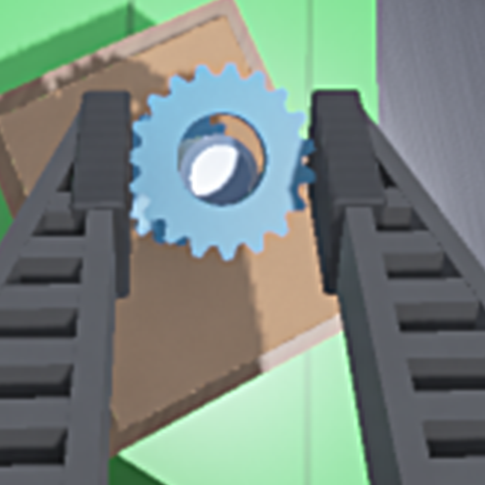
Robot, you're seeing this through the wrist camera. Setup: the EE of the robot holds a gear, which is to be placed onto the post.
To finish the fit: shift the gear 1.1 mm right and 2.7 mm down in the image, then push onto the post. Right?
Not yet. Tilt the gear's tail end 7 degrees right, pivoting on its leading end. Then make that move, and guide it straight on.
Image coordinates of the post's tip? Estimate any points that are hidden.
[221, 177]
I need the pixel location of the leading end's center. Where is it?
[219, 158]
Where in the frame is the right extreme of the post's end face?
[250, 177]
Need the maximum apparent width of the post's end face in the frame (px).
63 px
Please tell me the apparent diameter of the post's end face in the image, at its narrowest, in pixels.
59 px
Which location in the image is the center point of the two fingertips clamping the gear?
[220, 134]
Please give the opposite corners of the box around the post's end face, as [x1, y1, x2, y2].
[191, 145, 250, 208]
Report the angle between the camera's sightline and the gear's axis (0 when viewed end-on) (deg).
3 degrees
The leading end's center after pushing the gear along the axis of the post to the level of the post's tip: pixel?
[214, 159]
